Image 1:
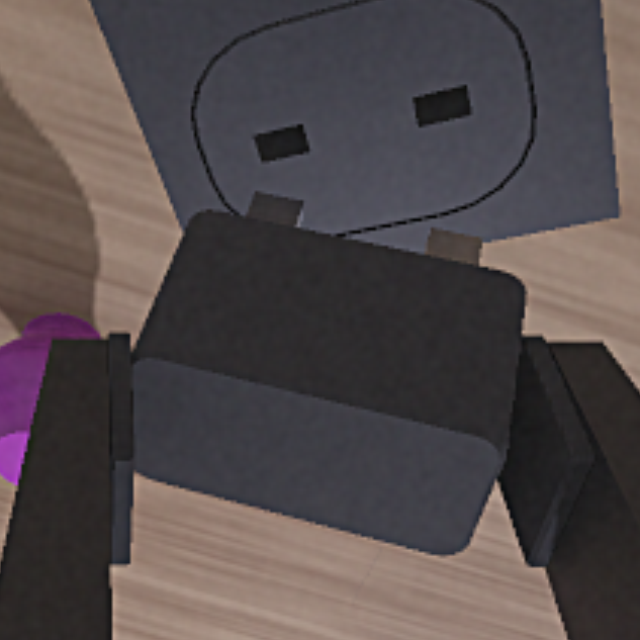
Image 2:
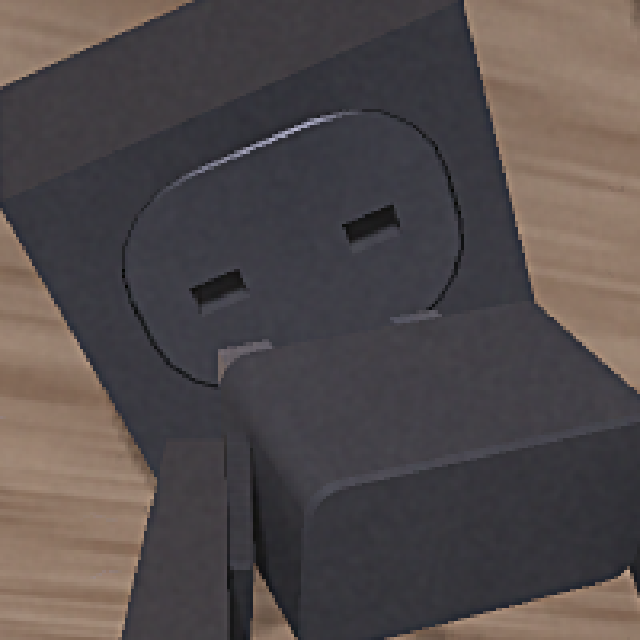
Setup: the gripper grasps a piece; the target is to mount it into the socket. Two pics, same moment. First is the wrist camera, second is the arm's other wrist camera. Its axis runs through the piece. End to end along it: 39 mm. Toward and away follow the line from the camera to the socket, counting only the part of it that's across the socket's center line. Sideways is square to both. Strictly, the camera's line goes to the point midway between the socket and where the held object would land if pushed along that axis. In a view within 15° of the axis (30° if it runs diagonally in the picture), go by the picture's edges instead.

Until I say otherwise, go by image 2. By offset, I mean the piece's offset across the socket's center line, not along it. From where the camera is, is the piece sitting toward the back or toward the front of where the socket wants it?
front

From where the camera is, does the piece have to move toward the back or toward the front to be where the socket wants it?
back

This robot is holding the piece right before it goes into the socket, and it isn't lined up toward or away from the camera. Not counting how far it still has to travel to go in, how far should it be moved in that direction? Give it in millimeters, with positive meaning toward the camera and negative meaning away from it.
-1.0 mm

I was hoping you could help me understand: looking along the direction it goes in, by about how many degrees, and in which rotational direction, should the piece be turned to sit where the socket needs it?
21° counterclockwise

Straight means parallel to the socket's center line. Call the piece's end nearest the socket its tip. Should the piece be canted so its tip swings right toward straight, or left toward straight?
Right

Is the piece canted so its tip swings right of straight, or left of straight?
Left

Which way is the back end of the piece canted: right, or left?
It's canted right.
